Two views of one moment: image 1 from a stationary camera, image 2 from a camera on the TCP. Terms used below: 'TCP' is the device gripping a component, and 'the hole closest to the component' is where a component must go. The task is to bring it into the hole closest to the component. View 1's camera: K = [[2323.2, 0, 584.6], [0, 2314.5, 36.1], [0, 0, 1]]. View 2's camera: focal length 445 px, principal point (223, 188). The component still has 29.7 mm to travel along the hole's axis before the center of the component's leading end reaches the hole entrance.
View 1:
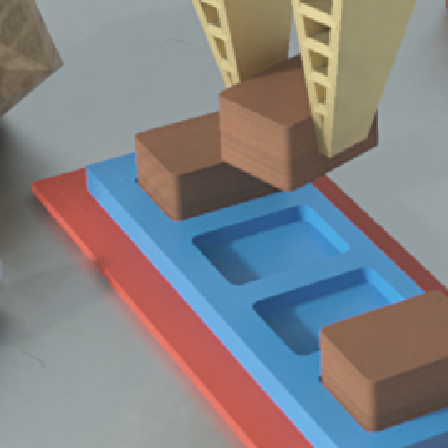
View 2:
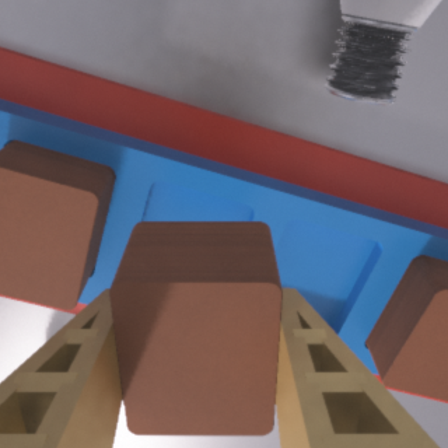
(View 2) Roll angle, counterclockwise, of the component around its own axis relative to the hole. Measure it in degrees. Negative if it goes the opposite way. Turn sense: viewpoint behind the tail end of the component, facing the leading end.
17

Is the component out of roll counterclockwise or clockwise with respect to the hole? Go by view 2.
counterclockwise

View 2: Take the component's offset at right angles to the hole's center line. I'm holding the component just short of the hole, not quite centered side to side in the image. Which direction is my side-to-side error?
Rightward.

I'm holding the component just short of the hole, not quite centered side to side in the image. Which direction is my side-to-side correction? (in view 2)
Leftward.

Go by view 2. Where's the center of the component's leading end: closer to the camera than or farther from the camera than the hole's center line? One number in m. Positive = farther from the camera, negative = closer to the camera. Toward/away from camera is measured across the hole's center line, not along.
-0.008

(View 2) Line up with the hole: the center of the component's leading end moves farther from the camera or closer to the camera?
farther

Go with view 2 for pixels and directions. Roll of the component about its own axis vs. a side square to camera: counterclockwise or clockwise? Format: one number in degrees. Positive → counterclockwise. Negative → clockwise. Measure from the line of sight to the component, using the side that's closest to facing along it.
4
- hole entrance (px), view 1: (270, 243)
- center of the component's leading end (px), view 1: (300, 151)
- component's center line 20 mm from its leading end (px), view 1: (298, 88)
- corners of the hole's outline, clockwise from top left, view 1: (187, 238), (305, 202), (353, 249), (233, 287)
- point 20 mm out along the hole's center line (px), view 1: (267, 183)
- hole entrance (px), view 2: (187, 250)
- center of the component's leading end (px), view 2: (203, 293)
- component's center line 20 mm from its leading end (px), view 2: (198, 364)
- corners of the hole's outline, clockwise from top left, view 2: (152, 178), (257, 207), (217, 312), (122, 288)
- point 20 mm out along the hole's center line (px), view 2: (181, 293)
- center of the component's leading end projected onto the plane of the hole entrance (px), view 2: (207, 227)
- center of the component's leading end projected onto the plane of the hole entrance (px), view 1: (303, 240)
